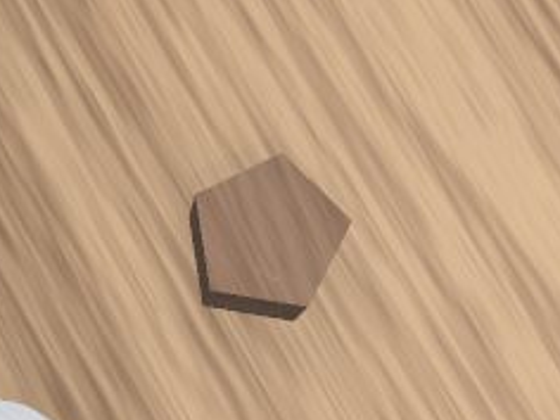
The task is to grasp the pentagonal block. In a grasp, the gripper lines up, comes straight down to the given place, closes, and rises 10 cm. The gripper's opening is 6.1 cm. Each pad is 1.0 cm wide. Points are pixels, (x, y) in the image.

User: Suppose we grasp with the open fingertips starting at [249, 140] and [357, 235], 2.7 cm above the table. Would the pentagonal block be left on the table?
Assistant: No.
